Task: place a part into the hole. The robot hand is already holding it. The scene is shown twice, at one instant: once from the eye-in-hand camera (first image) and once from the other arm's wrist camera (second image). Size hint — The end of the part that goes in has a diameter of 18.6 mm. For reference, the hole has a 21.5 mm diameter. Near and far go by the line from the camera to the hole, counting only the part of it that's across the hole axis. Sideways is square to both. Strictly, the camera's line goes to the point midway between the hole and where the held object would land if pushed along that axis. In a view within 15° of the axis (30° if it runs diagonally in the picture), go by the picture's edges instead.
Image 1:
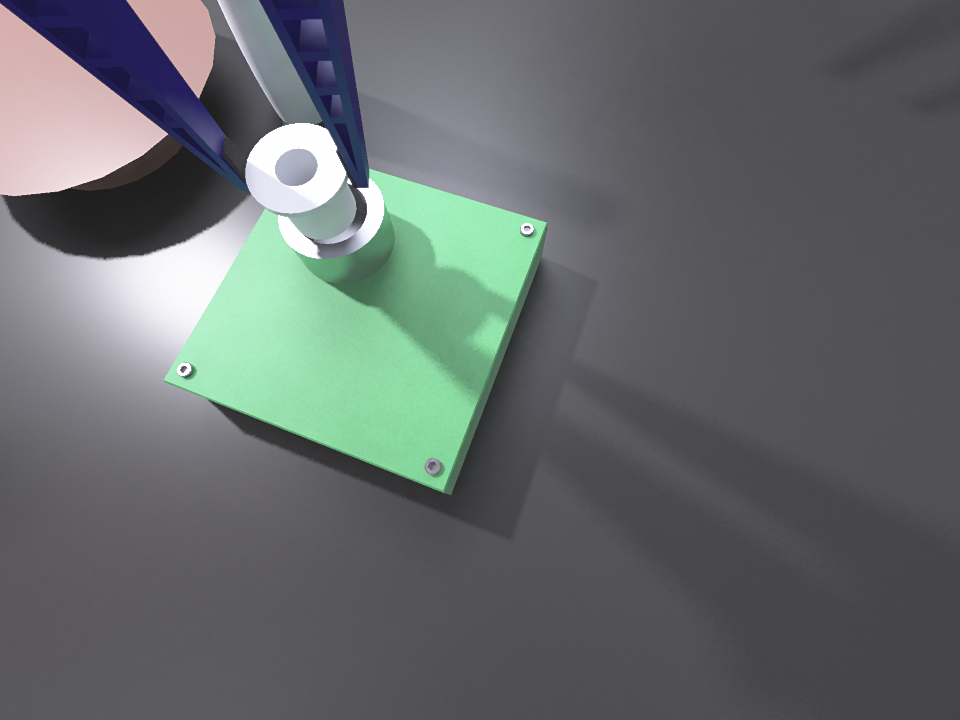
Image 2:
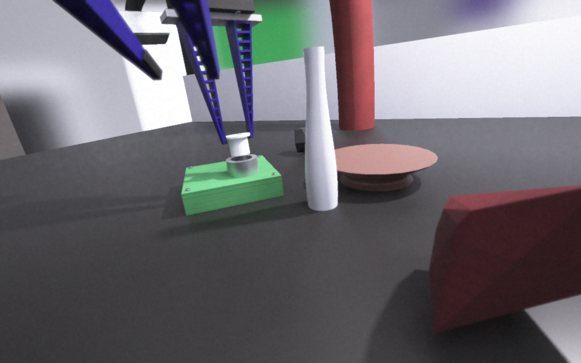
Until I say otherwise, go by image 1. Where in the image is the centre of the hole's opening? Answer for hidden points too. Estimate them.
(331, 211)
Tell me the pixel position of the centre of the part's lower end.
(323, 209)
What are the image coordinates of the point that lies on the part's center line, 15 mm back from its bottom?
(303, 177)
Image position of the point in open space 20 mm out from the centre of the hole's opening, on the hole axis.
(304, 164)
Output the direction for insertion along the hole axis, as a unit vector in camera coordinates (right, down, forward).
[0.03, 0.30, 0.95]
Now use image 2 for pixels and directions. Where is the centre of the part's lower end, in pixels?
(240, 154)
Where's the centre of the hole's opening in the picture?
(241, 158)
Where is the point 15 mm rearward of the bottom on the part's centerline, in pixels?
(237, 139)
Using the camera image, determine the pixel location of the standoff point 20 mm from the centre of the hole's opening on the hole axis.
(238, 138)
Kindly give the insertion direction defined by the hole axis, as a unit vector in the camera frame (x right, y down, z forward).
[0.09, 0.94, 0.33]
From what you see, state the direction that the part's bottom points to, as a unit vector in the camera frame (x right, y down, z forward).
[0.14, 0.95, 0.28]
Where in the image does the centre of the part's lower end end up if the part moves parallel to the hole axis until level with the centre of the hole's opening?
(241, 157)
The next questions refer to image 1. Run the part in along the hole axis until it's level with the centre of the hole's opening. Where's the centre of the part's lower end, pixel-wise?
(328, 217)
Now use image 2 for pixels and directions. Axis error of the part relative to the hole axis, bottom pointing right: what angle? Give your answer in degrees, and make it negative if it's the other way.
2
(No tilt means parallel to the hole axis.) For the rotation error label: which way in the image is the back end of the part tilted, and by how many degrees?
Left, 2°
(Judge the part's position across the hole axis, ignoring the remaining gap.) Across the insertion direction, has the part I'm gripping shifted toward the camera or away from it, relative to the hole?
It has shifted away from the camera.
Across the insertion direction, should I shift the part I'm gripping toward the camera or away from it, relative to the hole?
I should shift it toward the camera.
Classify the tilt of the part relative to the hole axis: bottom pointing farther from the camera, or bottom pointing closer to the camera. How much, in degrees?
closer, 4°
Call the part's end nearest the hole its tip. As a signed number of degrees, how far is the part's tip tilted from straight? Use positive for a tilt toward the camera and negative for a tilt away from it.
+4°
